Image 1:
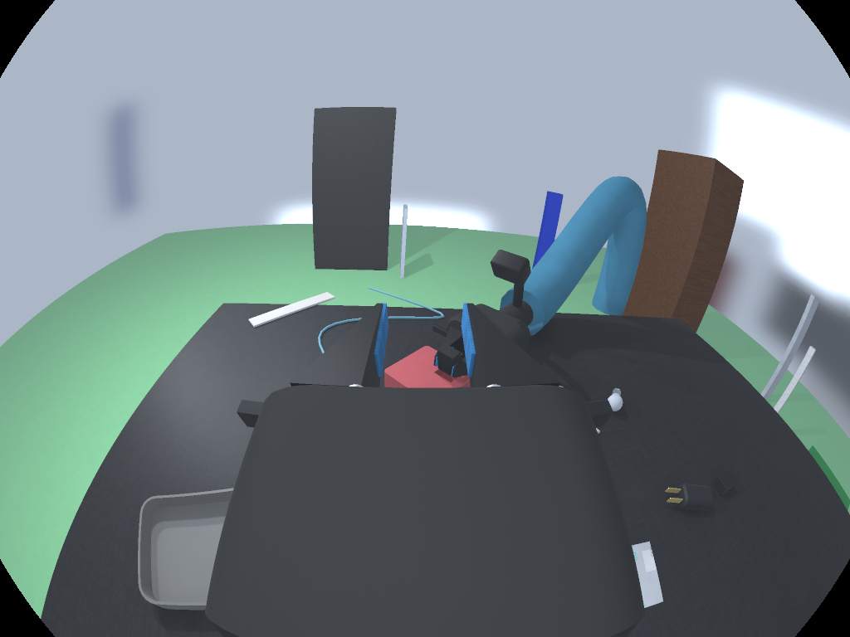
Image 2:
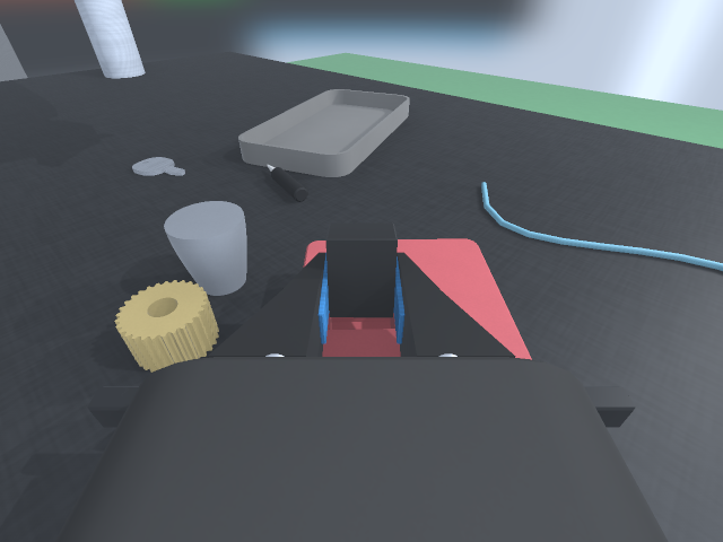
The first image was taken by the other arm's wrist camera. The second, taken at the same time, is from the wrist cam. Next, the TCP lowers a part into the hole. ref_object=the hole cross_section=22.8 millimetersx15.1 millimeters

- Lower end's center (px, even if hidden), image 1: (448, 369)
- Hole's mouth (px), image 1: (446, 373)
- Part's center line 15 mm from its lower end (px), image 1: (449, 359)
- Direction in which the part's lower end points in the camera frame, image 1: [0.04, 0.80, 0.60]
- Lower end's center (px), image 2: (361, 307)
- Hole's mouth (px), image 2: (361, 312)
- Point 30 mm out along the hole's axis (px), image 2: (361, 242)
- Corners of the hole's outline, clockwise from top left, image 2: (330, 298), (391, 297), (395, 327), (328, 328)
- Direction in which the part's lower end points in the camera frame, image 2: [0.00, 0.88, 0.48]
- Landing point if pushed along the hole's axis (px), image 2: (361, 317)
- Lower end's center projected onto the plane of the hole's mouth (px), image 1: (448, 373)
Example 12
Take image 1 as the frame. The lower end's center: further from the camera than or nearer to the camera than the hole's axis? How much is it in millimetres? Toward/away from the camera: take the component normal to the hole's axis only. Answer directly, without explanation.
2.0 mm further
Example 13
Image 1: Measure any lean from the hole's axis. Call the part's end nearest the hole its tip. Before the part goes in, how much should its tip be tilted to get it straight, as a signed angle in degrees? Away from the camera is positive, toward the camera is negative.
-8°
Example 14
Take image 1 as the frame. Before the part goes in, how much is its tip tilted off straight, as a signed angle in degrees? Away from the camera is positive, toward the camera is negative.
+8°
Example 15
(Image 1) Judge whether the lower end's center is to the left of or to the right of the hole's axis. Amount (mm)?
1.5 mm right
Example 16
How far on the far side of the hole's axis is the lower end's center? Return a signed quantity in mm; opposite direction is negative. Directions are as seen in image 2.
-2.5
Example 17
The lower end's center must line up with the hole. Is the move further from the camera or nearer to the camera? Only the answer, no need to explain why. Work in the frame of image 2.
Further
